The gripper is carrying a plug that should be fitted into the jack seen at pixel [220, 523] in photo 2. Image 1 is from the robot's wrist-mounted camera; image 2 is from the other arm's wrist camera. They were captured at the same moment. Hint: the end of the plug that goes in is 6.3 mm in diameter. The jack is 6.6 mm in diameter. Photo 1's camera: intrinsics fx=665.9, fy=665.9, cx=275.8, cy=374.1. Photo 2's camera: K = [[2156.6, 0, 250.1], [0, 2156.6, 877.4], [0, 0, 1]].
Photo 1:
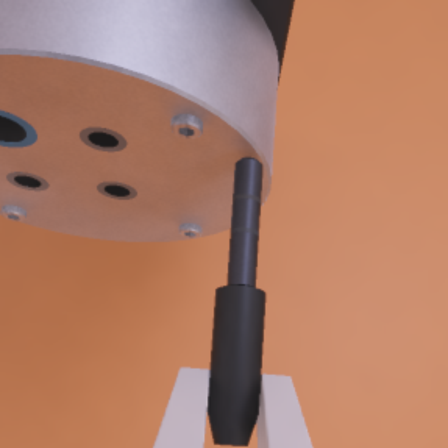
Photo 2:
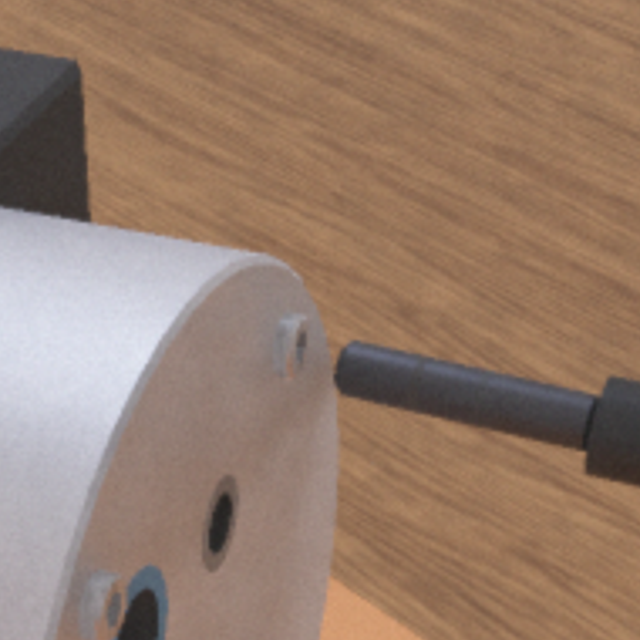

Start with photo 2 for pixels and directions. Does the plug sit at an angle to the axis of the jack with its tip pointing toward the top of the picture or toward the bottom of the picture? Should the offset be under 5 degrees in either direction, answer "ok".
ok
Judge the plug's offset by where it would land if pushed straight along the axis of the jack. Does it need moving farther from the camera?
No.
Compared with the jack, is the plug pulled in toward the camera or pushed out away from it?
Pushed out
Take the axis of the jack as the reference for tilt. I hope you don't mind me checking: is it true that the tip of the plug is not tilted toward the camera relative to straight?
No
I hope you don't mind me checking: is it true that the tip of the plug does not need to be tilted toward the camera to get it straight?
Yes
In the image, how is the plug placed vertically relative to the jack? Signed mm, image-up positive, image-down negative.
+18.9 mm
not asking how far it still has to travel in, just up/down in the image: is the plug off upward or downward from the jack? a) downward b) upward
b
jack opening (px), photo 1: (103, 139)
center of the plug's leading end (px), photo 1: (249, 161)
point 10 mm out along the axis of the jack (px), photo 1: (98, 182)
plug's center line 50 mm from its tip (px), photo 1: (234, 383)
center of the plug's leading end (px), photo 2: (340, 366)
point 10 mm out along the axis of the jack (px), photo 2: (311, 543)
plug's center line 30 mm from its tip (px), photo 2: (598, 425)
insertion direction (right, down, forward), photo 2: [-0.93, -0.24, 0.26]
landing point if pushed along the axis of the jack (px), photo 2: (324, 363)
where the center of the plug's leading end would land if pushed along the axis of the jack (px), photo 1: (249, 153)
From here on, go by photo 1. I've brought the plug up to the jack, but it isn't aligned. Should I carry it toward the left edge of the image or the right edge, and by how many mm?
The left edge, 32.2 mm
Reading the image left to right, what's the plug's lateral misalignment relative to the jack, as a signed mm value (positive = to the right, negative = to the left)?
+32.2 mm
